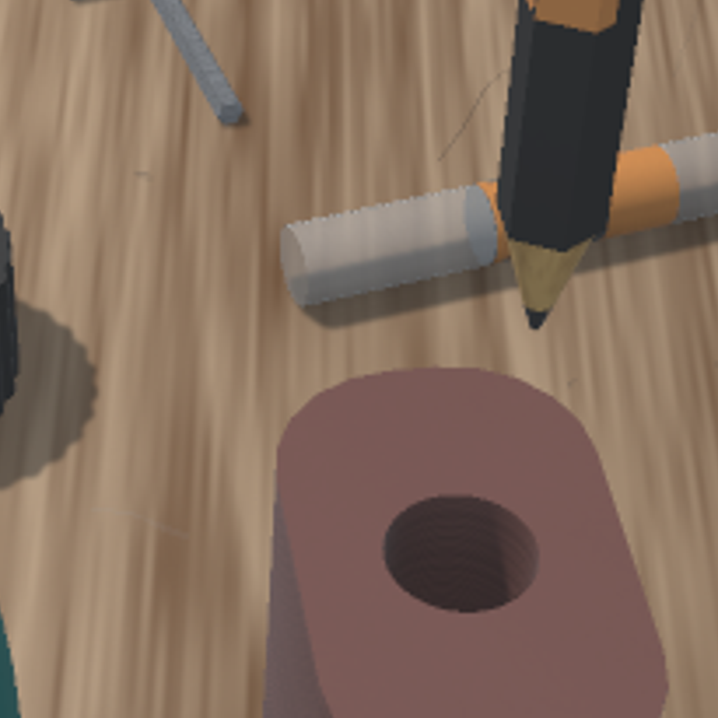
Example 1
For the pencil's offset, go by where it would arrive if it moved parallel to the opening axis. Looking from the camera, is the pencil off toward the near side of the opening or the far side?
Near side
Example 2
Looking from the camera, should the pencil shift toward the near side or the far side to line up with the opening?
Far side
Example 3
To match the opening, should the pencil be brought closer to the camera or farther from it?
Farther
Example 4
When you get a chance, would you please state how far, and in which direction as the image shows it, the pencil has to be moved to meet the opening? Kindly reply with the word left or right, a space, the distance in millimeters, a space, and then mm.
left 2.9 mm
